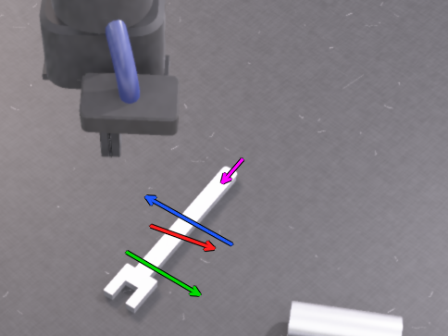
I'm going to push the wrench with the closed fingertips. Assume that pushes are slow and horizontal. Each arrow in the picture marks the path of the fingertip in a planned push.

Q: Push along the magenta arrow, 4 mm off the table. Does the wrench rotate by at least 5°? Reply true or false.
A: false
